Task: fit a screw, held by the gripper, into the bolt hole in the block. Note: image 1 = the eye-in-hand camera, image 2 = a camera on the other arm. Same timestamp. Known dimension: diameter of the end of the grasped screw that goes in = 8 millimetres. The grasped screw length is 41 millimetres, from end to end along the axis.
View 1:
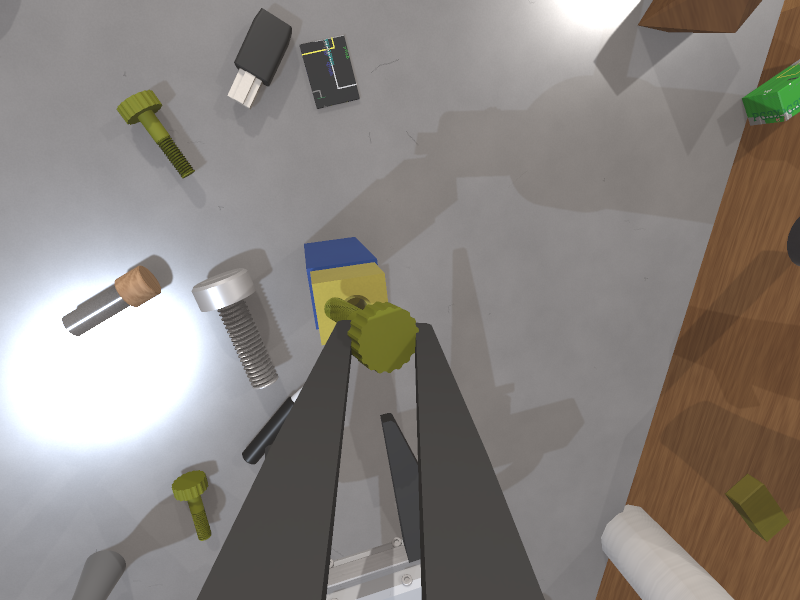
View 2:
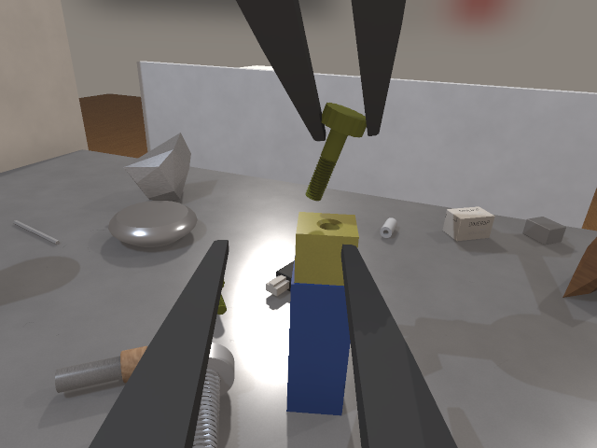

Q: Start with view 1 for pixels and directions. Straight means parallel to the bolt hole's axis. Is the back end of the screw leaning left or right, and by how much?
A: Right, 17°
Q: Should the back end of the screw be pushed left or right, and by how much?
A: Left, 17°
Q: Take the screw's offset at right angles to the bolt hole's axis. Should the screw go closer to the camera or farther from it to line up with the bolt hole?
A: Farther
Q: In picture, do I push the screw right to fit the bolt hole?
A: Yes
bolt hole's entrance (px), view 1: (356, 310)
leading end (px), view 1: (334, 307)
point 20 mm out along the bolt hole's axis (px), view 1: (363, 325)
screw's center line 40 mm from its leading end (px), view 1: (388, 339)
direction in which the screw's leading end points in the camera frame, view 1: [-0.49, -0.21, 0.85]
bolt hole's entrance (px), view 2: (329, 224)
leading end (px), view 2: (313, 196)
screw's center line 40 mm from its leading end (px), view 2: (347, 113)
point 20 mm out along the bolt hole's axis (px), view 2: (333, 182)
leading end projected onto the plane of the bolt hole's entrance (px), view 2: (311, 218)
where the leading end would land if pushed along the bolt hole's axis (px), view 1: (332, 300)
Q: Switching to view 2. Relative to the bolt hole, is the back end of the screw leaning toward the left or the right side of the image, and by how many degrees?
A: Toward the right side, 18 degrees
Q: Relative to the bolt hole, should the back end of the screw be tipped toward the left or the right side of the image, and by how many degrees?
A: Toward the left side, 18 degrees
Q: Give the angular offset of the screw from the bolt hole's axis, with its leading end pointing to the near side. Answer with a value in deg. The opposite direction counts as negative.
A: -1
